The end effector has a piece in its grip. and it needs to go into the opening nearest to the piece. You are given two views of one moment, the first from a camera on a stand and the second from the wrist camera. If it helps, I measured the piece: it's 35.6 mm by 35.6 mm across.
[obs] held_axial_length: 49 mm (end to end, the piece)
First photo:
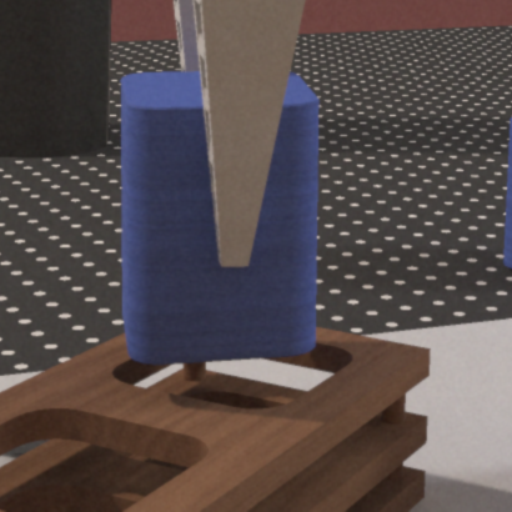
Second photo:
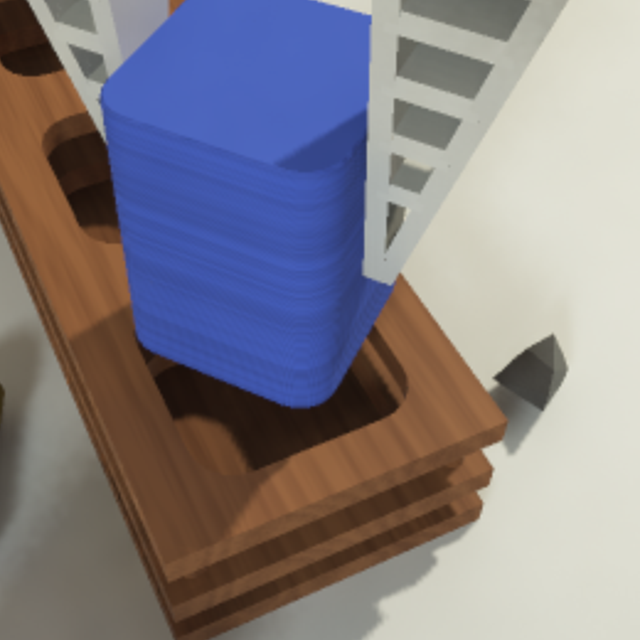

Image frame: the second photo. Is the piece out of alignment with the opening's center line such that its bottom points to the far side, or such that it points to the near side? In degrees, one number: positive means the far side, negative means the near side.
-1
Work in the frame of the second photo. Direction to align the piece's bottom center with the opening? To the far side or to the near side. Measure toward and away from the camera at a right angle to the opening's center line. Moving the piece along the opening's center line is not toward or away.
near side
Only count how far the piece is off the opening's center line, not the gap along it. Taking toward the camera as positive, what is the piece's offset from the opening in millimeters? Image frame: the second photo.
-4.7 mm
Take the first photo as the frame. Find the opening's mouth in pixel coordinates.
(235, 364)
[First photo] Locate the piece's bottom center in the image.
(216, 329)
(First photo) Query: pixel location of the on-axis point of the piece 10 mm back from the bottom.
(216, 280)
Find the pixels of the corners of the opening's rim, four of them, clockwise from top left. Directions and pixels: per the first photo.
(94, 376), (205, 321), (366, 352), (270, 415)
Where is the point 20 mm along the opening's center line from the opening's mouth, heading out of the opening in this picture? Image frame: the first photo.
(237, 267)
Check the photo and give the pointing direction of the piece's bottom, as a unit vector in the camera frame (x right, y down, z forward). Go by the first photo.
[-0.03, 0.99, 0.15]
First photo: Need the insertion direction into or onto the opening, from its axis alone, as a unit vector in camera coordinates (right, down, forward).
[-0.04, 0.99, 0.13]
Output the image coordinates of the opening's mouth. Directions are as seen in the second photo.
(268, 355)
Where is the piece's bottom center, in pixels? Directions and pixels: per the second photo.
(267, 303)
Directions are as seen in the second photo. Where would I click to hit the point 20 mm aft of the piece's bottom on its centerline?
(266, 218)
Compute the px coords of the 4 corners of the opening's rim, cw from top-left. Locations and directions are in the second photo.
(121, 312), (319, 243), (426, 401), (206, 490)
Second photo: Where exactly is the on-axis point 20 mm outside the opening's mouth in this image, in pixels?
(268, 278)
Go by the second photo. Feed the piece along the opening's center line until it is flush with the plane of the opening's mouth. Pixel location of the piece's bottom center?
(267, 334)
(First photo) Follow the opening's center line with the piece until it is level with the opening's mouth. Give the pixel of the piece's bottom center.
(215, 369)
